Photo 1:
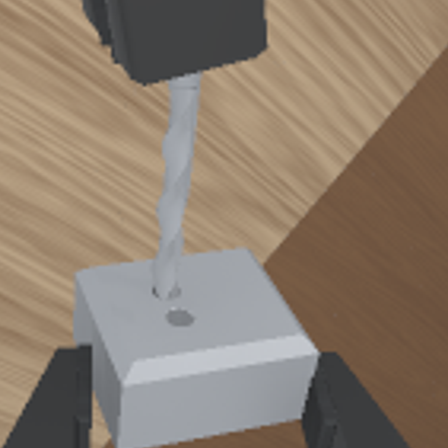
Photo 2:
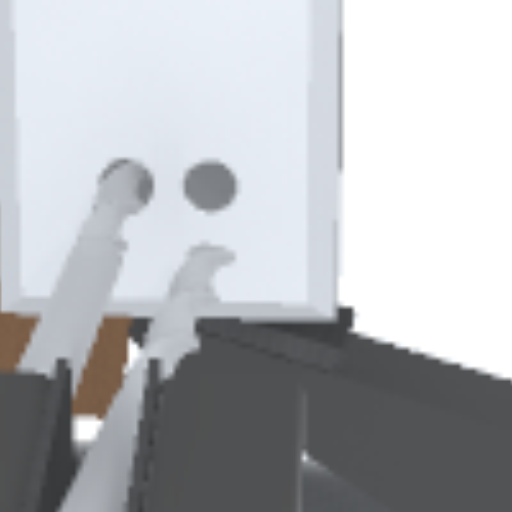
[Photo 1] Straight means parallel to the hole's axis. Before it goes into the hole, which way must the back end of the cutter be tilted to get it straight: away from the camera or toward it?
The back end must be tilted 3° toward the camera.
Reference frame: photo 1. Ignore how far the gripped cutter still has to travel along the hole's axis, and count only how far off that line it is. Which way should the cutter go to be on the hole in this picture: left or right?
right
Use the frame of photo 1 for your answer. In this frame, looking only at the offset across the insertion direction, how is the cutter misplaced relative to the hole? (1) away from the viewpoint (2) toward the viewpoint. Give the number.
2
